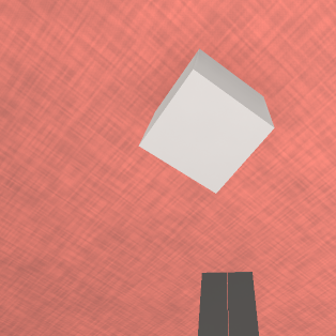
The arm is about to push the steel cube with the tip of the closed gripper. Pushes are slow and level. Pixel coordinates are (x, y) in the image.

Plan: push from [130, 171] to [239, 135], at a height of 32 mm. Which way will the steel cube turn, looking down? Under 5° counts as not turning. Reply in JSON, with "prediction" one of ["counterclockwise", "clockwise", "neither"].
{"prediction": "counterclockwise"}
